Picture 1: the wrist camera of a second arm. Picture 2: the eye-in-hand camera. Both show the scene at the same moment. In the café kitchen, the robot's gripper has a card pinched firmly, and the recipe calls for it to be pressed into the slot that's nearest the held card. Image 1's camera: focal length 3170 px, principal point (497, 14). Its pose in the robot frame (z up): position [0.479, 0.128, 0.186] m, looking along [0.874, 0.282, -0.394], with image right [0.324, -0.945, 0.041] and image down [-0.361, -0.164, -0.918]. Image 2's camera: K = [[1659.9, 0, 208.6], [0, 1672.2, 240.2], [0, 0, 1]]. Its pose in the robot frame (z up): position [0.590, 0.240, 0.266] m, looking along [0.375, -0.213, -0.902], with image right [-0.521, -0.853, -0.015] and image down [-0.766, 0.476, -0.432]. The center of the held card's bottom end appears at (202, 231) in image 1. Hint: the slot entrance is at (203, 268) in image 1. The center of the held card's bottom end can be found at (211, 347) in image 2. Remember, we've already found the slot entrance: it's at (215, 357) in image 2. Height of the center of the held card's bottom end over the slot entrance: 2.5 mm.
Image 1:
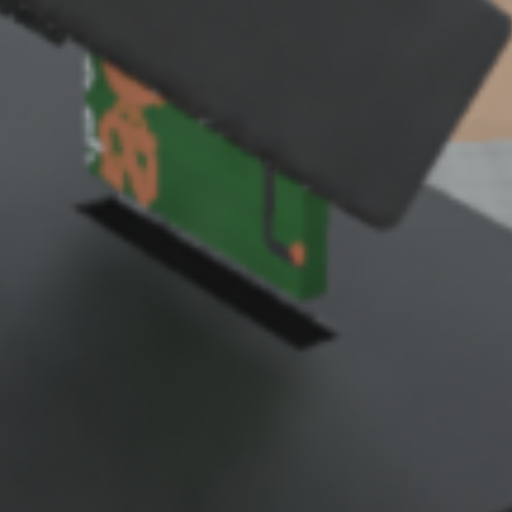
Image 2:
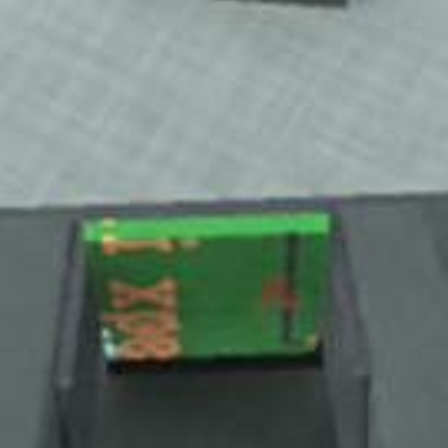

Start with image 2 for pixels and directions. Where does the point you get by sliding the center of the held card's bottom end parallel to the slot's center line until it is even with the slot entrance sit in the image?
(211, 355)

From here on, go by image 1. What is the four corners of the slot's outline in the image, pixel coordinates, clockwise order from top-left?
(74, 207), (115, 193), (342, 333), (300, 349)

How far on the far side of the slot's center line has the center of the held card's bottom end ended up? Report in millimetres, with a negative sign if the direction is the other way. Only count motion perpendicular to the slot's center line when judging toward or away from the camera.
0.5

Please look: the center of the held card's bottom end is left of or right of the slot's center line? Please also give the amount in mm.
0.1 mm left

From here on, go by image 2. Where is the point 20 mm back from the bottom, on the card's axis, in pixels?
(208, 276)

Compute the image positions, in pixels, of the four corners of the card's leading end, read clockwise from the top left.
(107, 342), (314, 335), (315, 352), (108, 359)

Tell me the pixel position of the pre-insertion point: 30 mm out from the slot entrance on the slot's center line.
(212, 246)

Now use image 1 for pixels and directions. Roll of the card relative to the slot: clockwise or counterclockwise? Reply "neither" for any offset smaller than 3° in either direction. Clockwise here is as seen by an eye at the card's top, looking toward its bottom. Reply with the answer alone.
neither

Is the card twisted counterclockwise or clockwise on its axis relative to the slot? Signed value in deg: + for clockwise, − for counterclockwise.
0.0

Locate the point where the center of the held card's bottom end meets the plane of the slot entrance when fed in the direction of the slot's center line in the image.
(202, 264)

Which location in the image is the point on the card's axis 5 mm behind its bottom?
(202, 165)

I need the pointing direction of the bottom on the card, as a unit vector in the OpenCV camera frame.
[-0.04, 0.92, 0.40]

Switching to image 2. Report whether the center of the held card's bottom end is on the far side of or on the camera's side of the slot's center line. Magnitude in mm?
0.3 mm to the far side
